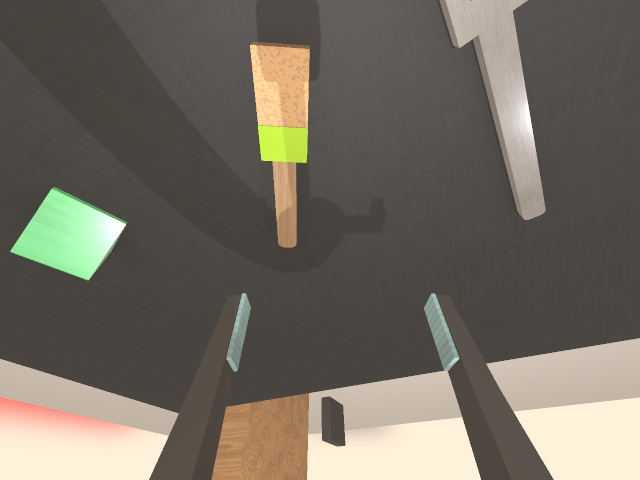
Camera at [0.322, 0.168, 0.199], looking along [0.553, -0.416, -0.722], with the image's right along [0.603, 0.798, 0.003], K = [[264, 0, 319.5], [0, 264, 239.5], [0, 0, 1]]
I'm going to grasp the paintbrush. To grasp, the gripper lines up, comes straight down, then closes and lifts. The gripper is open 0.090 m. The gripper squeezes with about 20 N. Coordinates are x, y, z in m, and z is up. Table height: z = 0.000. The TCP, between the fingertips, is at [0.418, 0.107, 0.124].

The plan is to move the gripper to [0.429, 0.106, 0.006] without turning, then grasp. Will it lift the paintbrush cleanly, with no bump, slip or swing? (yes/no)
no

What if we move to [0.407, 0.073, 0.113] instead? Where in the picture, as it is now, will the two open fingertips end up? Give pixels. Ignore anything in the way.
[196, 295] and [356, 295]

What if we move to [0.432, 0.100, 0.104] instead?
[264, 286] and [414, 286]
